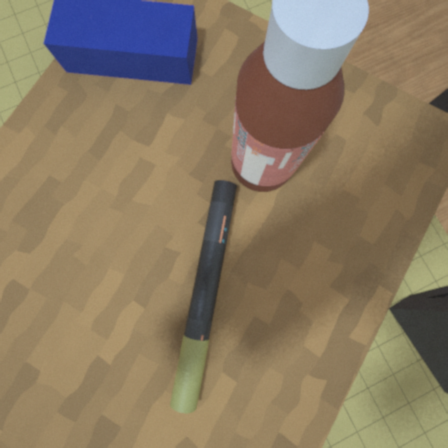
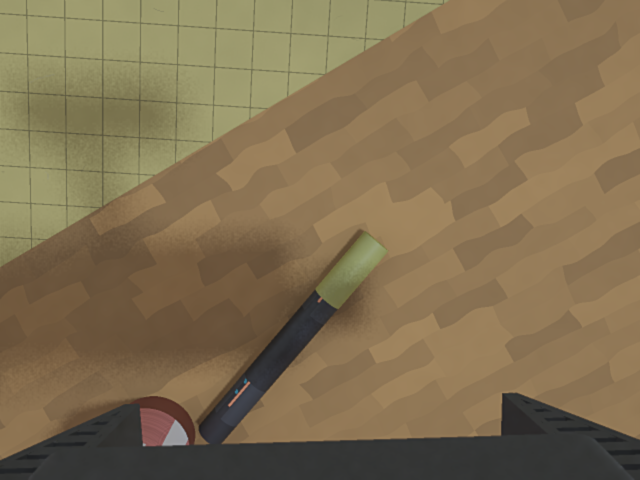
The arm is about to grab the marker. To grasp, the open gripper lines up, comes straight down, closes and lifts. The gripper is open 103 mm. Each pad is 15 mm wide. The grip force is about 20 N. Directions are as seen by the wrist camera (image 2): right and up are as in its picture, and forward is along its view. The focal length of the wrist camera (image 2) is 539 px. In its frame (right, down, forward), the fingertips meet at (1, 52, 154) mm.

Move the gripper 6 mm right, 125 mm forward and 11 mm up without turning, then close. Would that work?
No

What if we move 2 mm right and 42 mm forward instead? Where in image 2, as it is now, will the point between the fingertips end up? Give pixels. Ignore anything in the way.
(325, 383)
